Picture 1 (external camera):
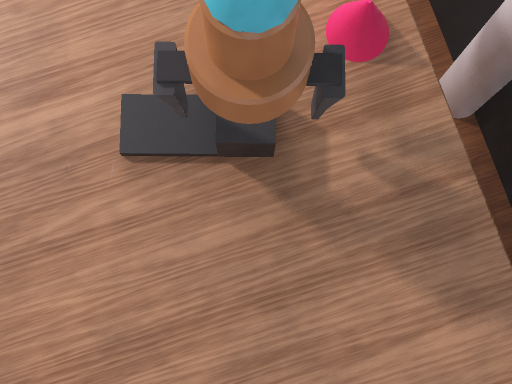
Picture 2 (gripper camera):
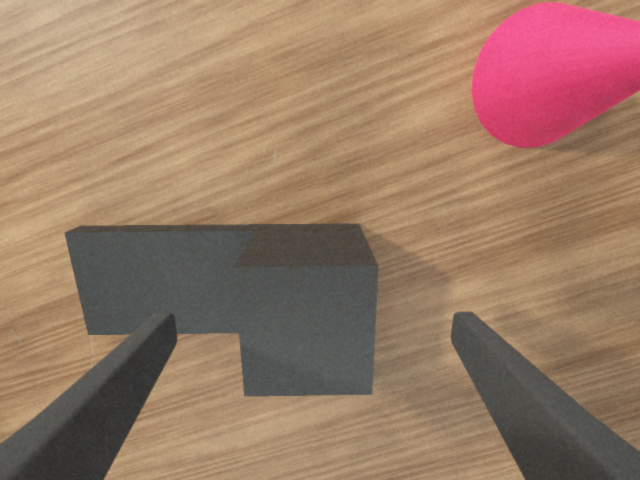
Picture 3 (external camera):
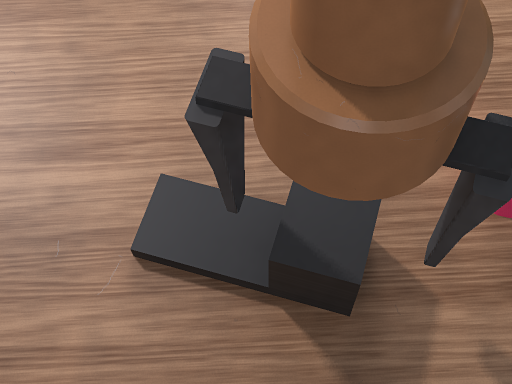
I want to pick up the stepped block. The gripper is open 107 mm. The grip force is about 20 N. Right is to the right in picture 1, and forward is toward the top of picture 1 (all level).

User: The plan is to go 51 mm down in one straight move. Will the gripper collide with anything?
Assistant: Yes
